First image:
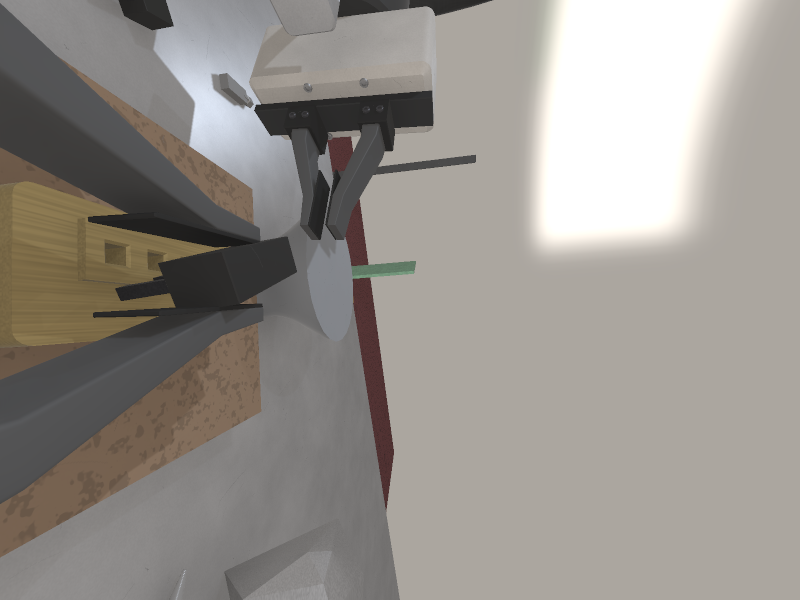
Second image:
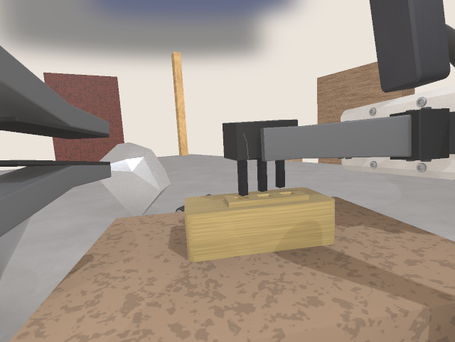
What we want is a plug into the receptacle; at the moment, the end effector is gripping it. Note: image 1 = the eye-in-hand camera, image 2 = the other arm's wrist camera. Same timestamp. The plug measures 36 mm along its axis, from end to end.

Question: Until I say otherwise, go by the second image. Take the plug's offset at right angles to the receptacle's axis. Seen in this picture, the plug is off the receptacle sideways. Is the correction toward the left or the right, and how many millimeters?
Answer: Toward the right, 1 mm

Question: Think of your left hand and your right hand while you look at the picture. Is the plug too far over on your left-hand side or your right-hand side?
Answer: It's too far over on the left-hand side.

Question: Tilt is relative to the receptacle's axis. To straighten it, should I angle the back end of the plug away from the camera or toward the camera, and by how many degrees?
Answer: Away from the camera, 4.1 degrees

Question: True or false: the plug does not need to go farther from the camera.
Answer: True
